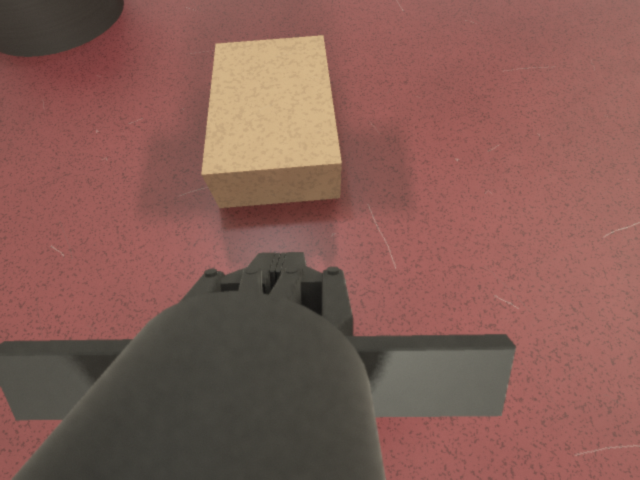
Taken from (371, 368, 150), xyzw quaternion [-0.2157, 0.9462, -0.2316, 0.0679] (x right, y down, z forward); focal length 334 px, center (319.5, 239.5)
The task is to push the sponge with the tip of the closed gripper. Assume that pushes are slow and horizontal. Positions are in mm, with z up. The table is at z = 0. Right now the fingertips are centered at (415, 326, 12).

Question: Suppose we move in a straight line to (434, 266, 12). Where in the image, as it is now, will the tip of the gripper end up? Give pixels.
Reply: (304, 163)

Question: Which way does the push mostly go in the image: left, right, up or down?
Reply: up

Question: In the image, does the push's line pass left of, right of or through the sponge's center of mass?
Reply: Right of it

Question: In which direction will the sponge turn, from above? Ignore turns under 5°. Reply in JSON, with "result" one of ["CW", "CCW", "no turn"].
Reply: {"result": "CCW"}
